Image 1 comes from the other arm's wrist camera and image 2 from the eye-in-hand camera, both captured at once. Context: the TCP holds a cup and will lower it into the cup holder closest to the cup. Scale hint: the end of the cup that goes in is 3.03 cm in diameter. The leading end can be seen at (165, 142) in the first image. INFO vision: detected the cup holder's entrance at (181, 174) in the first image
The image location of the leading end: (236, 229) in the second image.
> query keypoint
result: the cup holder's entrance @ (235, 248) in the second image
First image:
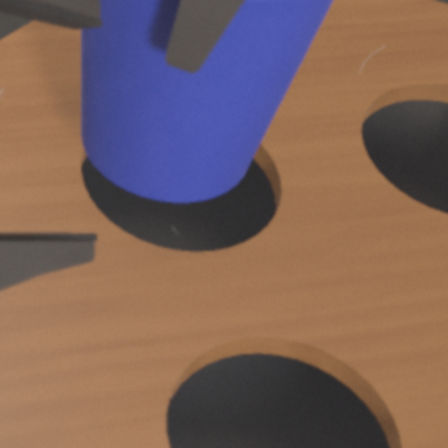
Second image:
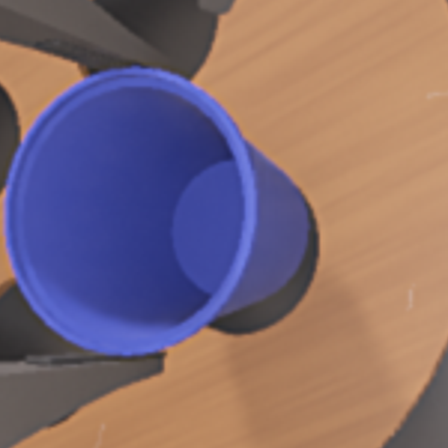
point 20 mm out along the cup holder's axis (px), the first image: (202, 94)
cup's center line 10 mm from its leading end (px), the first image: (176, 98)
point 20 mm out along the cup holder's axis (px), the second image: (196, 239)
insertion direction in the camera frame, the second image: [0.46, 0.04, 0.89]
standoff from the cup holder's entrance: 10 mm
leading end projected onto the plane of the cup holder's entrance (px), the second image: (254, 234)
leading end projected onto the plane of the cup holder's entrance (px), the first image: (156, 180)
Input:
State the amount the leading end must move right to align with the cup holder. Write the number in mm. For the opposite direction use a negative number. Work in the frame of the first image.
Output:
+4
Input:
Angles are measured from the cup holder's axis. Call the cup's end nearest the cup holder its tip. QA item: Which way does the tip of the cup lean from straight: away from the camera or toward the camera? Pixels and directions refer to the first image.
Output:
The tip leans 3° toward the camera.
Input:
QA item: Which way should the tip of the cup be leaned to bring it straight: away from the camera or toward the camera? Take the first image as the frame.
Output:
The tip should be leaned 3° away from the camera.
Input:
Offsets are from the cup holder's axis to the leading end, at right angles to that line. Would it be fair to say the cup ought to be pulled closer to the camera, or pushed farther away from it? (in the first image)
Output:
pushed
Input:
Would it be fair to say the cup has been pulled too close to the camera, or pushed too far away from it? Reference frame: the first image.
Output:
pulled
